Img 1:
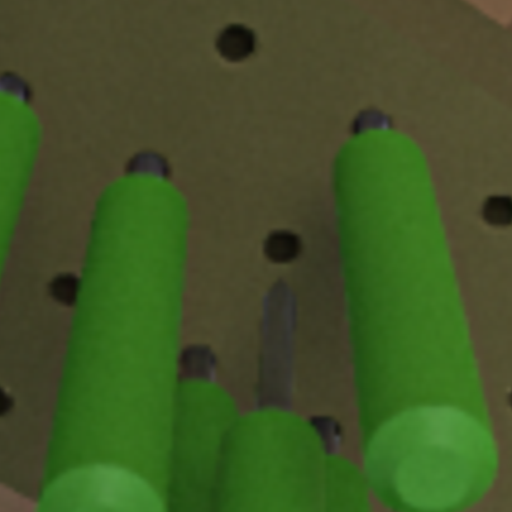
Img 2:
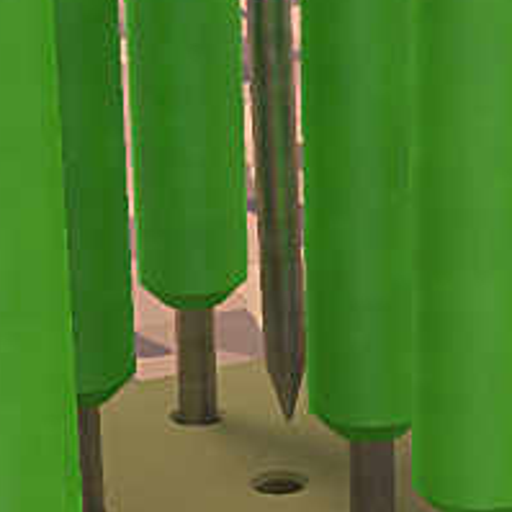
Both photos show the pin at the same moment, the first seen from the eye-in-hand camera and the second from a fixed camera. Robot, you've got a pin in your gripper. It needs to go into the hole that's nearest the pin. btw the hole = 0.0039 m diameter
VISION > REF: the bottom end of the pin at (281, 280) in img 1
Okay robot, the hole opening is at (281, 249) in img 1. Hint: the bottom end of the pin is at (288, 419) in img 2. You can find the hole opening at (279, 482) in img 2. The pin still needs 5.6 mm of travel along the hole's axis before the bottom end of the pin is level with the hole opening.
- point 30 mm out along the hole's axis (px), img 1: (286, 381)
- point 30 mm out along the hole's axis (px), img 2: (270, 113)
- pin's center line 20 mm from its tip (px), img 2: (276, 174)
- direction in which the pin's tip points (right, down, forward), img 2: [0.09, 0.89, 0.45]
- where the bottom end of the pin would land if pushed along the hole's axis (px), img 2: (290, 485)
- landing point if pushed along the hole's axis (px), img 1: (280, 258)
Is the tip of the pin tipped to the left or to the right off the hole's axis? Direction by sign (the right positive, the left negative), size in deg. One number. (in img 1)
2
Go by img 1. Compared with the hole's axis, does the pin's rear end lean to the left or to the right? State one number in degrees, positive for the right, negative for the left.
-2
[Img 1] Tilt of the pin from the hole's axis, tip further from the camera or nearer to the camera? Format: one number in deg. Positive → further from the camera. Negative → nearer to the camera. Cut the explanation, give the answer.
0
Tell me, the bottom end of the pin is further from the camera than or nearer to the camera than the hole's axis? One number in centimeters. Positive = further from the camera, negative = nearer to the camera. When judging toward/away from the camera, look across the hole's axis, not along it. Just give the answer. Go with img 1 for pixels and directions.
0.10
